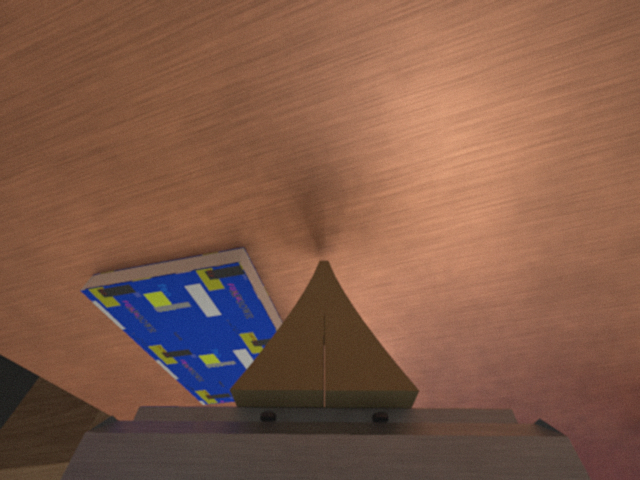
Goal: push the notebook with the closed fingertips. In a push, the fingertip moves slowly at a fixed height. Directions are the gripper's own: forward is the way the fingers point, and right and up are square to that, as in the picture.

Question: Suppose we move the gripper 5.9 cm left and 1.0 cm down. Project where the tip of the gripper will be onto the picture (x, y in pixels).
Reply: (214, 276)

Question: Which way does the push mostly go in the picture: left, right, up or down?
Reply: left

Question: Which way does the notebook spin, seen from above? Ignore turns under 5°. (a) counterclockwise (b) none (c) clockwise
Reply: a
